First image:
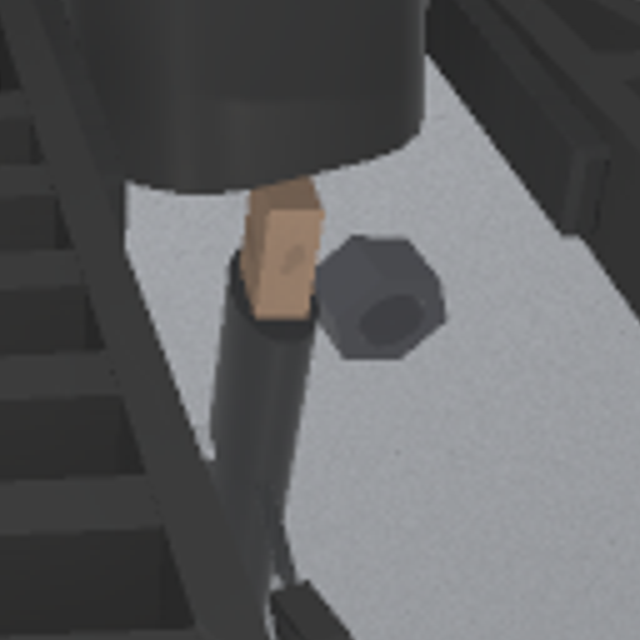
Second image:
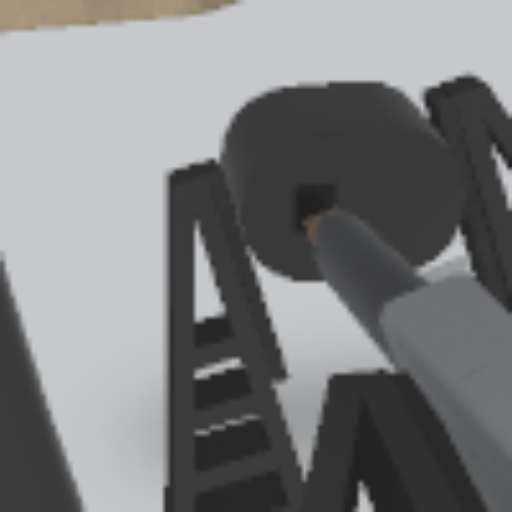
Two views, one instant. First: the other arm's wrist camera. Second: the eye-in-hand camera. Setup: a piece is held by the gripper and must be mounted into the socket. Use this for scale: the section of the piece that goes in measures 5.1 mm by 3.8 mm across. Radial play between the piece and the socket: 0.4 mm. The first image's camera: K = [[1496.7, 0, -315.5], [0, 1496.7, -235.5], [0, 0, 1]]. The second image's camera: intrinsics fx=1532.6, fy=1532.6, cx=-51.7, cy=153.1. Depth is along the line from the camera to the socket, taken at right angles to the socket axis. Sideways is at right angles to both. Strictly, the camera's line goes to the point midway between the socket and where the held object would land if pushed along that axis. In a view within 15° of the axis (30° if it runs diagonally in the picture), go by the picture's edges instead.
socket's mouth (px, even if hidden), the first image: (287, 98)
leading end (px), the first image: (288, 184)
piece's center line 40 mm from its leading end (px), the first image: (238, 520)
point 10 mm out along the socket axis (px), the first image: (289, 218)
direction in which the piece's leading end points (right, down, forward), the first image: [-0.09, -0.87, -0.49]
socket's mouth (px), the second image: (315, 208)
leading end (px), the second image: (328, 235)
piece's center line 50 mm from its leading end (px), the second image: (450, 367)
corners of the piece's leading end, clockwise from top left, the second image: (302, 220), (336, 206), (354, 249), (320, 263)
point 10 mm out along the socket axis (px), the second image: (334, 246)
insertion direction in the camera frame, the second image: [0.02, -0.37, 0.93]
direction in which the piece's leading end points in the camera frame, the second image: [0.06, -0.15, 0.99]
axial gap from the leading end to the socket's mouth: 7 mm
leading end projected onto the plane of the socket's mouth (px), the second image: (315, 208)
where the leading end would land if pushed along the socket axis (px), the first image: (287, 98)
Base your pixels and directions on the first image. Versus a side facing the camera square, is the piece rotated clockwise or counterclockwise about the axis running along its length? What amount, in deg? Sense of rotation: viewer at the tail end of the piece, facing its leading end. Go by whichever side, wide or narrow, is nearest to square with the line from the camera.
Hard to tell from this view: probably between 26.0° clockwise and 6.0° counterclockwise. A closer look or another angle would help.
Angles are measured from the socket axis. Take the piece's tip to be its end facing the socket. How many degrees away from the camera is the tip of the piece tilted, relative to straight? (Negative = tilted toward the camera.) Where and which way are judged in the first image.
-12.1°
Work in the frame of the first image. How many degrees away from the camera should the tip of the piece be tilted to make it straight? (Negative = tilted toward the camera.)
12.1°
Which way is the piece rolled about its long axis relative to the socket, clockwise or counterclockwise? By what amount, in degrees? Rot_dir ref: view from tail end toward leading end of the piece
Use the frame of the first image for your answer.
Hard to tell from this view: somewhere between 4.0° clockwise and 25.0° counterclockwise. A closer look or another angle would help.
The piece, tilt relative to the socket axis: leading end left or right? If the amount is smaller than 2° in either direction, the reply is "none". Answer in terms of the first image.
right
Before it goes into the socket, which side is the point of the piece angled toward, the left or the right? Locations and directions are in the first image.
It's angled toward the right.
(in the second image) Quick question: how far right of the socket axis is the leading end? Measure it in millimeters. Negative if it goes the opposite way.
0
